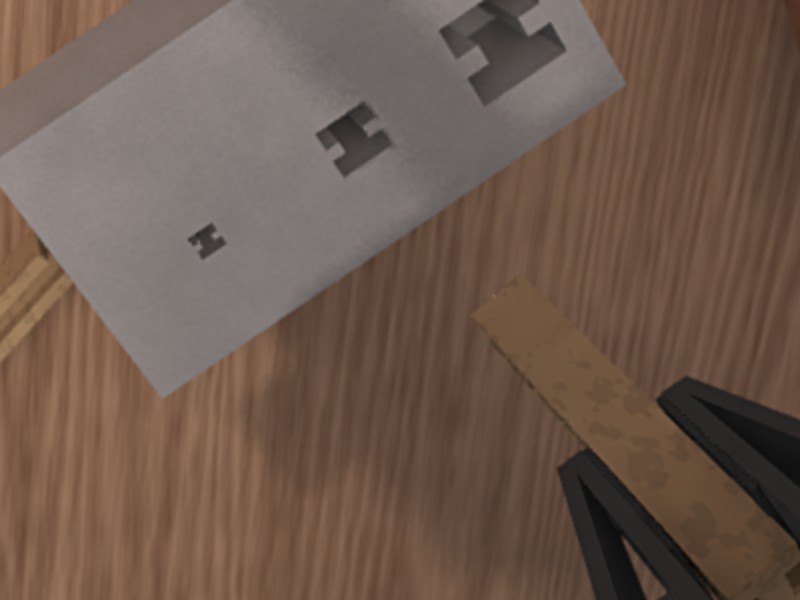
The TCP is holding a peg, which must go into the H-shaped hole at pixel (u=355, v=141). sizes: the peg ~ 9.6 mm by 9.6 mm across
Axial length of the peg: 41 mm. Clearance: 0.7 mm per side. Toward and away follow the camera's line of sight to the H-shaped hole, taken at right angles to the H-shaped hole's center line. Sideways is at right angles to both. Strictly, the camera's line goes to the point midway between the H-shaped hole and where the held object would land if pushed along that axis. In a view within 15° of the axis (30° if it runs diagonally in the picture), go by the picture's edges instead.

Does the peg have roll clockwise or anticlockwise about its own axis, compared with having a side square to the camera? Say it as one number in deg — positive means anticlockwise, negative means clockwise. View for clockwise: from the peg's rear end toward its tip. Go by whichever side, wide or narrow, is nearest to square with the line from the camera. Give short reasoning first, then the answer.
Across its tip, its midline runs from (482, 331) to (531, 292)
Square to the camera, that would run from (484, 333) to (530, 289)
So it's rolled about 7° clockwise
=> -7

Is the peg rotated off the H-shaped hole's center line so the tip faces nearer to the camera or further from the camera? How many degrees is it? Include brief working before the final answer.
Tip at (507, 311)
30 mm back along its center line: (683, 496)
If it were straight, that would be at (660, 484)
The difference has a component of 26.6 px further from the camera
At about 6.53 px/mm, that's 26.6 / 6.53 = 4.1 mm
Its rear end leans asin(4.1 / 30) = 8° that way, so its tip points nearer to the camera
=> 8° nearer

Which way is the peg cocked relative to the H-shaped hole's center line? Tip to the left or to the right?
Left

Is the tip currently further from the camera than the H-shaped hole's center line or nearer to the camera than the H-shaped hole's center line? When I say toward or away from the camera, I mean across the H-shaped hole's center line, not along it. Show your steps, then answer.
Tip at (507, 311), H-shaped hole at (355, 141)
Gap along the axis ≈ 33.1 mm
Pushed straight in, it lands at (399, 190)
Its miss has a component of 66.6 px further from the camera
Scale that way ≈ 4.72 px/mm
Offset = 66.6 / 4.72 = 14.1 mm
=> Further
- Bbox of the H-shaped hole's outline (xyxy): [318, 105, 391, 176]
